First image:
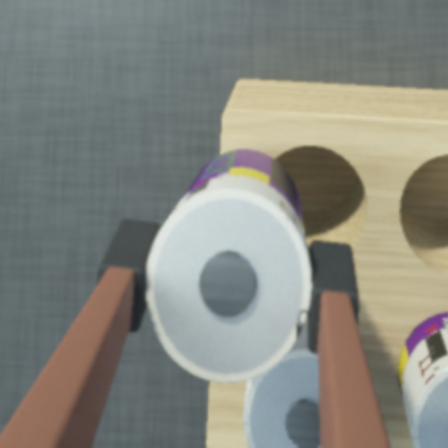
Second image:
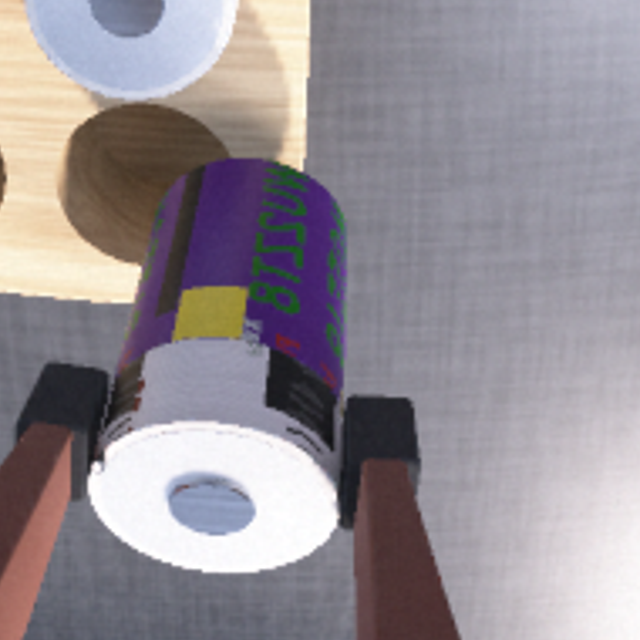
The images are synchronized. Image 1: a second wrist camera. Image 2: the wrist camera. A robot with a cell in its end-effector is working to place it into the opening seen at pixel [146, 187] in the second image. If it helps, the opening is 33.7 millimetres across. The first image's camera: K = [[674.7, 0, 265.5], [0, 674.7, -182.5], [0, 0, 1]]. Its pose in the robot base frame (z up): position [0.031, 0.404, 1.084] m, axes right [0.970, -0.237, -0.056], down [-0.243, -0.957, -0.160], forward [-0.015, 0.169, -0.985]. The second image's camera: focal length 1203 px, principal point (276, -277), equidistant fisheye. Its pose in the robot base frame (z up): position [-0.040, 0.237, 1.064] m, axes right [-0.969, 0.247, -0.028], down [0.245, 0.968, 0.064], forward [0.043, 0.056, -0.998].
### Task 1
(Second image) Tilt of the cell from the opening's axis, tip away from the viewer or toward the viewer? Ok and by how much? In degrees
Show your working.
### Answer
If it were straight, the cell would be seen about 28° from end-on
It's seen about 38° from end-on
Its tail end leans 38 - 28 = 10° away from the viewer, so its tip points toward the viewer
Answer: 10° toward
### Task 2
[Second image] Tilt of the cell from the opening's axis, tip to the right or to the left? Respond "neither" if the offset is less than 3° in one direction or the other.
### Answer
neither
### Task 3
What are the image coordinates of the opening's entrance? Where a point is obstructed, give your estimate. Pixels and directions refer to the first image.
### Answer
(311, 204)
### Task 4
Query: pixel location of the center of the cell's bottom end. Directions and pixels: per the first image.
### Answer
(243, 212)
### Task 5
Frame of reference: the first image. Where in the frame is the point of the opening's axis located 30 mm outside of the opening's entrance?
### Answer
(312, 251)
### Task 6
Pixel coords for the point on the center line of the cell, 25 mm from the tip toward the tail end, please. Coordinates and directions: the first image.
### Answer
(238, 235)
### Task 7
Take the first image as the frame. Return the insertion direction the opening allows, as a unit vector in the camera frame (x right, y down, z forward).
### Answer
[0.06, 0.16, 0.99]
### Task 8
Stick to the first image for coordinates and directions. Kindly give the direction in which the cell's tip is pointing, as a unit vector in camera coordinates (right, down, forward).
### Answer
[0.02, 0.33, 0.95]
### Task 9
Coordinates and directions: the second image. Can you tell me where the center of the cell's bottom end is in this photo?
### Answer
(250, 234)
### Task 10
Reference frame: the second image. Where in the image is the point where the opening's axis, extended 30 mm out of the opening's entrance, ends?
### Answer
(122, 266)
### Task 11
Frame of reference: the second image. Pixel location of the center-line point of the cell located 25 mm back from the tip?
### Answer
(237, 329)
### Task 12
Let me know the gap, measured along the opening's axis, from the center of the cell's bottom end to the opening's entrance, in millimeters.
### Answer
13.0
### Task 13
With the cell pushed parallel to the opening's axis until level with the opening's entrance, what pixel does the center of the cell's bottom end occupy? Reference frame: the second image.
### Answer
(254, 201)
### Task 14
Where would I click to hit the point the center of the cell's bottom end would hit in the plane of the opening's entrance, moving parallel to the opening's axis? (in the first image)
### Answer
(247, 194)
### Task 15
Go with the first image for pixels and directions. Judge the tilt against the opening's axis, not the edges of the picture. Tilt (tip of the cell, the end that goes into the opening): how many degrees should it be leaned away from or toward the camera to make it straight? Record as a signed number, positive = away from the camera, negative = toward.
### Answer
-10°
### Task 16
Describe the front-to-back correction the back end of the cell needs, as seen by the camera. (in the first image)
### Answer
Leaning away from the camera
